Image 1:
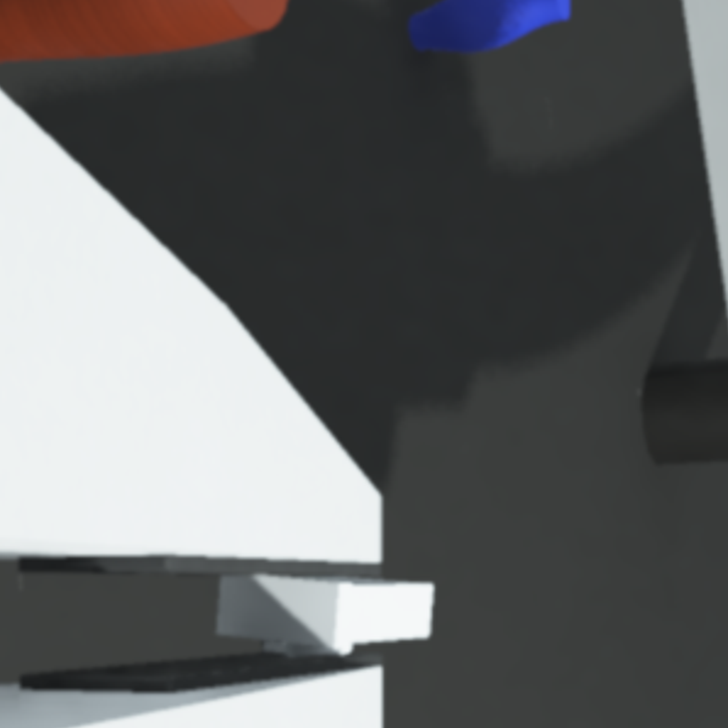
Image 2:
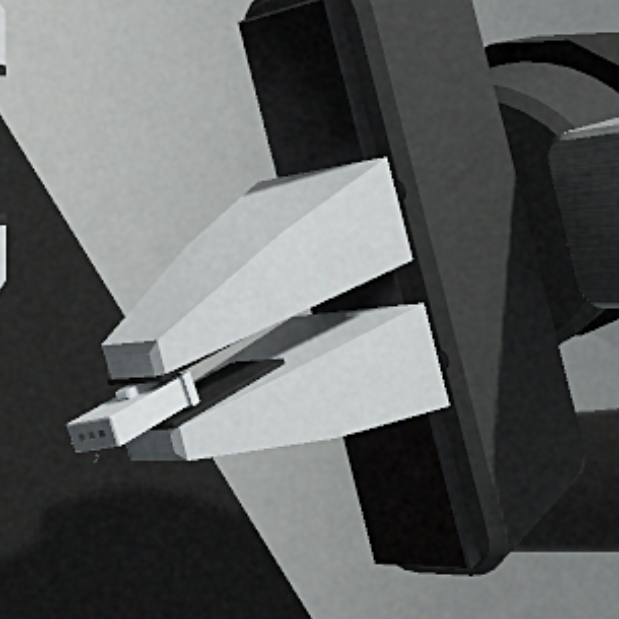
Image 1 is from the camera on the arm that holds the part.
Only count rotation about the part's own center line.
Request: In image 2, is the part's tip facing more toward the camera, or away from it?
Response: Toward
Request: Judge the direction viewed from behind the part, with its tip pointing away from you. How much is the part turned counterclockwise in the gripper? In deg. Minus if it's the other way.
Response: -6
